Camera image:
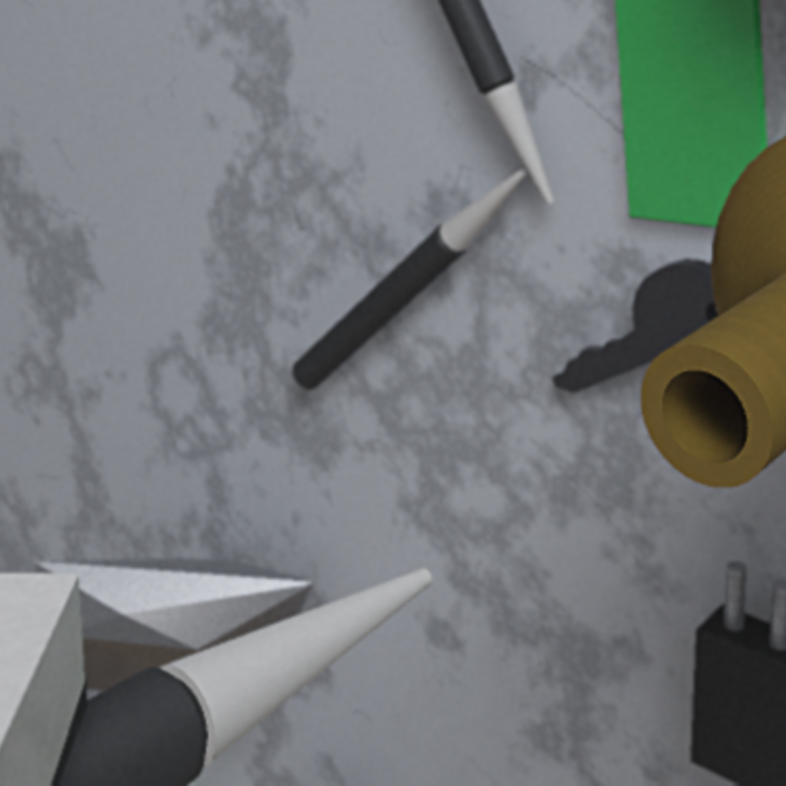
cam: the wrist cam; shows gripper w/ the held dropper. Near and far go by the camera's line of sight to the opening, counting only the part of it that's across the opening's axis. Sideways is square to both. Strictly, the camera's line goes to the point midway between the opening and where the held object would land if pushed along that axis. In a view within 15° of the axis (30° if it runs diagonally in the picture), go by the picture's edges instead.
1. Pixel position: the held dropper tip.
[425, 576]
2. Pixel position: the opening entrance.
[704, 416]
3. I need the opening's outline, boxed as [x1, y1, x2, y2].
[662, 370, 748, 463]
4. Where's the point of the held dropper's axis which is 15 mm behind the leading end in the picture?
[259, 672]
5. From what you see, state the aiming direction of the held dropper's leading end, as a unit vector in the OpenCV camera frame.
[0.67, -0.12, 0.73]
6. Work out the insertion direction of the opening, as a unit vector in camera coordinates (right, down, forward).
[0.62, -0.16, 0.77]
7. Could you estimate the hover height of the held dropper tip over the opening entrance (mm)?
25
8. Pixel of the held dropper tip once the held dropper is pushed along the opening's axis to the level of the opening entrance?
[618, 440]
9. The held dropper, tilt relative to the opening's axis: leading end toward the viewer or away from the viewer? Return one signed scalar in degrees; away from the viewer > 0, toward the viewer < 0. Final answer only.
-1
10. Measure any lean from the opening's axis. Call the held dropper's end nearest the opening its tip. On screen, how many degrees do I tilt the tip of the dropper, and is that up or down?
4°, up
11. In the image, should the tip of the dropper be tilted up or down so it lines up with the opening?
up
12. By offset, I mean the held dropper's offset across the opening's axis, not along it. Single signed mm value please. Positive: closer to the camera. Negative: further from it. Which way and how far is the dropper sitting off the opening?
-9
